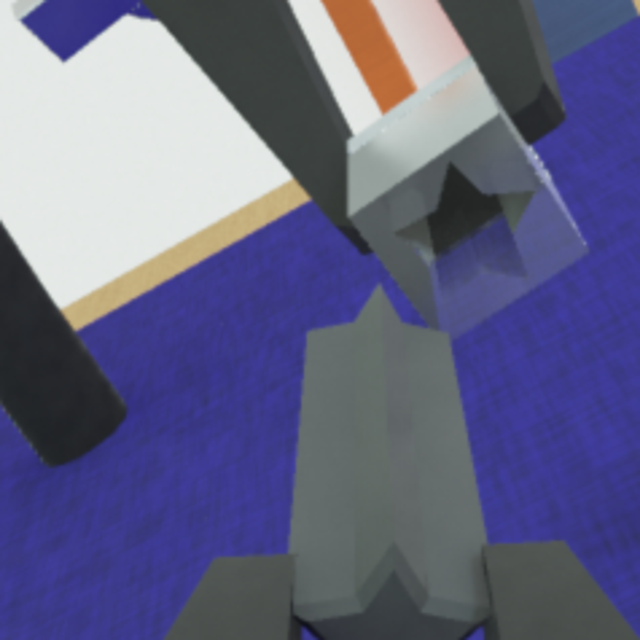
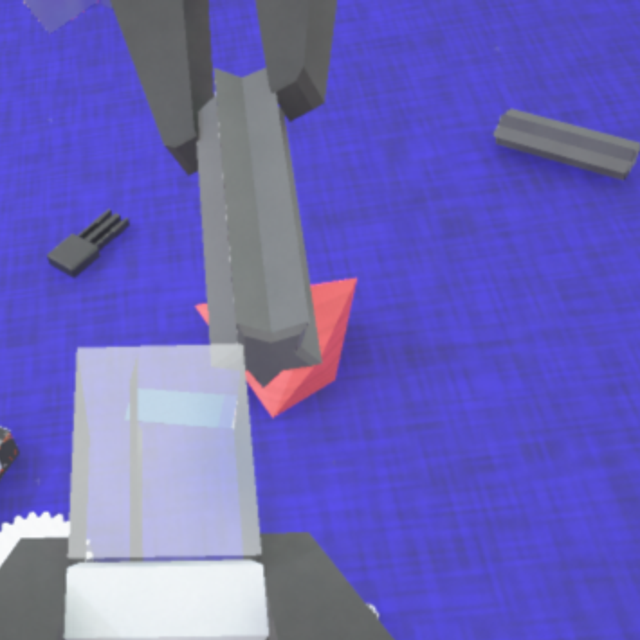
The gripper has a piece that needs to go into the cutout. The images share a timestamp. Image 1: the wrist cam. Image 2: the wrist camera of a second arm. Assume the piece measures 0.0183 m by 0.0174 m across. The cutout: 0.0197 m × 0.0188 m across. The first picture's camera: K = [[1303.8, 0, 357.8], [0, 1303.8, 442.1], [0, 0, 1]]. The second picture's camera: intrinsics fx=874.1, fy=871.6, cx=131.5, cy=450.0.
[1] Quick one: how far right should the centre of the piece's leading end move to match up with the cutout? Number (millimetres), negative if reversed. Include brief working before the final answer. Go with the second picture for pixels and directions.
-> Tip at (268, 358), cutout at (160, 393)
Gap along the axis ≈ 9.0 mm
Pushed straight in, it lands at (273, 403)
Its miss has a component of 112.0 px right
Scale that way ≈ 6.47 px/mm
Offset = 112.0 / 6.47 = 17.3 mm
So: -17.3

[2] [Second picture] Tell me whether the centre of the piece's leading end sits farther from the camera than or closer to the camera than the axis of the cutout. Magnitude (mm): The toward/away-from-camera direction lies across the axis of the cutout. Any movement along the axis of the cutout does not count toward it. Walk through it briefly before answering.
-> The second picture: tip at (268, 358), cutout at (160, 393)
The first picture: tip at (377, 350), cutout at (469, 234)
Let g be the gap along the axis, d the offset away from the second picture's camera, and s the offset to the right in the second picture
s ≈ 17.3 mm
In the second picture it looks 5.2 mm out along the axis: 0.8 g - 0.6 d + 0.05 s = 5.2
In the first picture it looks 10.9 mm out along the axis: 0.31 g + 0.93 d + 0.22 s = 10.9
Solving: g = 8.9 mm, d = 4.7 mm
So: 4.7 mm farther

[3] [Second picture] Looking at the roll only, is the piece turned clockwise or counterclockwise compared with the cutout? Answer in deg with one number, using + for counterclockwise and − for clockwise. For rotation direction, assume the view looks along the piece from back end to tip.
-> -18

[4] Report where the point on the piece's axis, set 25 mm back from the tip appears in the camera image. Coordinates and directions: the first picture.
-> (381, 430)

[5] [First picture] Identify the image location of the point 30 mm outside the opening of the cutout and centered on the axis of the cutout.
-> (492, 313)

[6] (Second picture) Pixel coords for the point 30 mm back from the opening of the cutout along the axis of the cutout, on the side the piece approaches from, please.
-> (157, 254)

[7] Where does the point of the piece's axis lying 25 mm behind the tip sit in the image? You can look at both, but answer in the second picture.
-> (256, 248)

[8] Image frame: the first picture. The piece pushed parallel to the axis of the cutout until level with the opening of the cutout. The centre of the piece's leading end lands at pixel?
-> (375, 325)

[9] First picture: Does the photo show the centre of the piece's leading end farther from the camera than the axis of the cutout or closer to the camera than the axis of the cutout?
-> farther

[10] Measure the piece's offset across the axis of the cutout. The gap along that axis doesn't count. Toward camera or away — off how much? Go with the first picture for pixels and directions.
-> 10.6 mm away from the camera.

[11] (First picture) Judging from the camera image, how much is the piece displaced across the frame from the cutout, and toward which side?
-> 14.5 mm toward the left
